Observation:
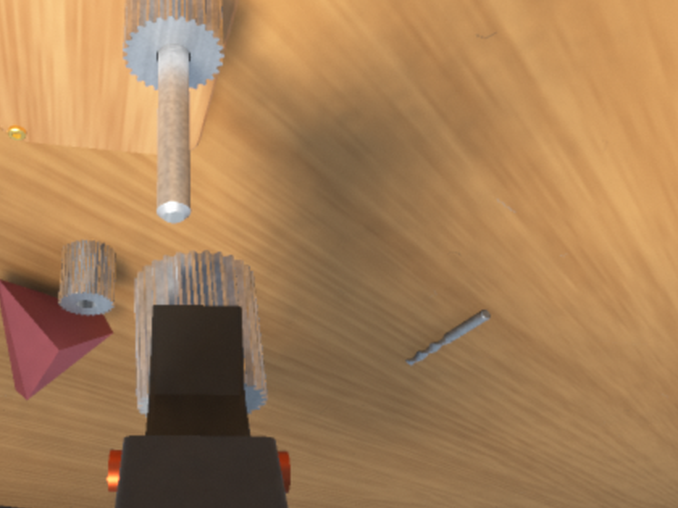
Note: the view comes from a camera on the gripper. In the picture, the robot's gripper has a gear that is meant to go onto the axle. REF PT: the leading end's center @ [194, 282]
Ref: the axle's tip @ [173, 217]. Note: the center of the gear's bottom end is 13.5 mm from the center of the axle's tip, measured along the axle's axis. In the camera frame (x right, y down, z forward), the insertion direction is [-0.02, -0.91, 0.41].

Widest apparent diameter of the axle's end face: 22 px
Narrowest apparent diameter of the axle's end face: 12 px
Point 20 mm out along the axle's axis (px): [173, 315]
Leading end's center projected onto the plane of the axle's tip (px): [193, 217]

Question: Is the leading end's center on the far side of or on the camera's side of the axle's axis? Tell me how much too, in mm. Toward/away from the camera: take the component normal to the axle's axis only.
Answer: Far side, 0.1 mm

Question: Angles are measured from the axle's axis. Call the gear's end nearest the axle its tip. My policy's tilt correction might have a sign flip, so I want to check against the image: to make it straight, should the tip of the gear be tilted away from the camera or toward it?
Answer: The tip should be tilted toward the camera.

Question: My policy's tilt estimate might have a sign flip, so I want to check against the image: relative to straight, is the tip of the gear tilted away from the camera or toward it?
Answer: The tip is tilted away from the camera.
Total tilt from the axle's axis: 4°
